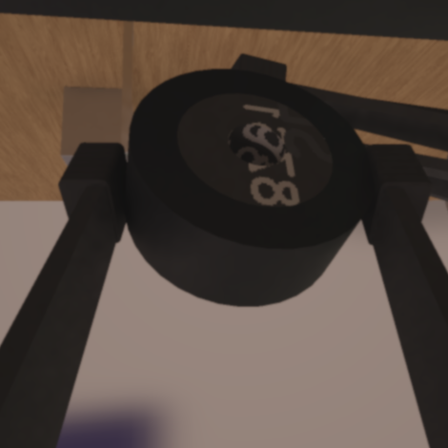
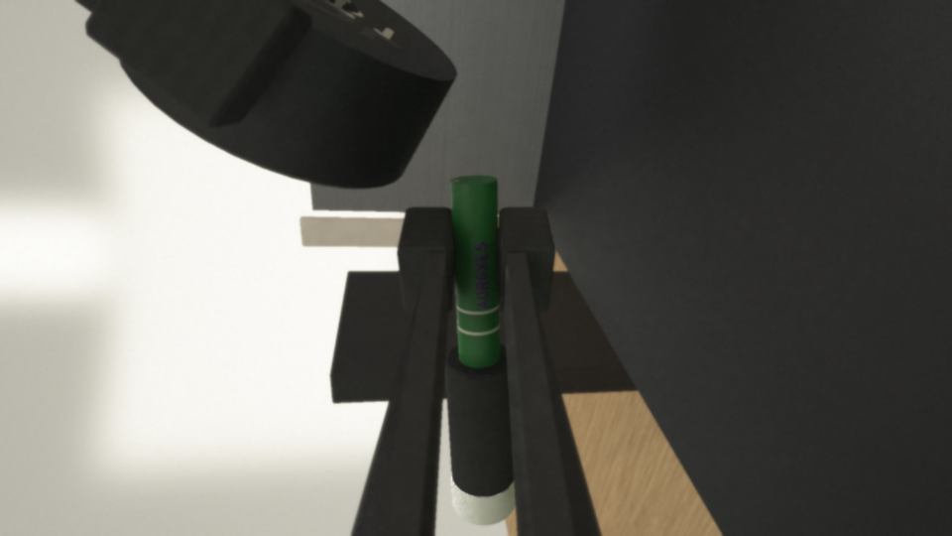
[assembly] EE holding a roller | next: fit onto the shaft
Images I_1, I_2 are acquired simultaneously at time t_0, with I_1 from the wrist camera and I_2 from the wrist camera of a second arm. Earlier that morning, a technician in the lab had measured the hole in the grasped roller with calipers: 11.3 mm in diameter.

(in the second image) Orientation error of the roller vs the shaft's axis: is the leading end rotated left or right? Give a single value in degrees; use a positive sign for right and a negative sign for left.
-30

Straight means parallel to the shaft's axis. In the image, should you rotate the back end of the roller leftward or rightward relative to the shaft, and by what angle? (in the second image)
Leftward, 30°

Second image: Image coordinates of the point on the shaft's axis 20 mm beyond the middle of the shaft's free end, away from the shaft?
(470, 66)

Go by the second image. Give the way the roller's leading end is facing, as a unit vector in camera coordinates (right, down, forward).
[-0.52, 0.72, 0.46]

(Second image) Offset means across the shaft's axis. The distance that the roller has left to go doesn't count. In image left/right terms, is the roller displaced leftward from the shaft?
Yes

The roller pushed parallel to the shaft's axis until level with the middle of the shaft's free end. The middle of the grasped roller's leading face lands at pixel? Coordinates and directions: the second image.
(295, 187)

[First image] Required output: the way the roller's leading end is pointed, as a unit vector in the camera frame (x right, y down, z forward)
[-0.22, 0.63, 0.74]

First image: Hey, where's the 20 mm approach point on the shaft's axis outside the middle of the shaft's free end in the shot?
(240, 58)

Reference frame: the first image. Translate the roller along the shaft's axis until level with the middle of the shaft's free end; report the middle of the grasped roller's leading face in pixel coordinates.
(234, 217)

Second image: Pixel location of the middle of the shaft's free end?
(473, 179)

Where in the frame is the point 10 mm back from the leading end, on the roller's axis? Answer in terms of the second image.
(301, 56)

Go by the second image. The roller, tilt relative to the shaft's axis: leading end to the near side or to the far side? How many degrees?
19° to the far side

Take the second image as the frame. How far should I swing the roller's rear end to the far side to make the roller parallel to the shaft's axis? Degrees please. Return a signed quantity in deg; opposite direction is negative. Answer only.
19

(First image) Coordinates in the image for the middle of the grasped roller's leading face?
(233, 211)

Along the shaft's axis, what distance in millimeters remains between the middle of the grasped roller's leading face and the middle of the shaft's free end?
14 mm

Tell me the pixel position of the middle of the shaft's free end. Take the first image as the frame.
(241, 92)

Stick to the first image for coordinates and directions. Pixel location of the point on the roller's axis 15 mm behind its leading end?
(249, 165)

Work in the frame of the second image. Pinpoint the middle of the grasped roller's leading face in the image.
(282, 108)

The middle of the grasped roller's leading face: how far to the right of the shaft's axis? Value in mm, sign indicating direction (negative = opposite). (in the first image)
-2

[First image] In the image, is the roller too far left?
Yes

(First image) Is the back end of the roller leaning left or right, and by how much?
Right, 13°
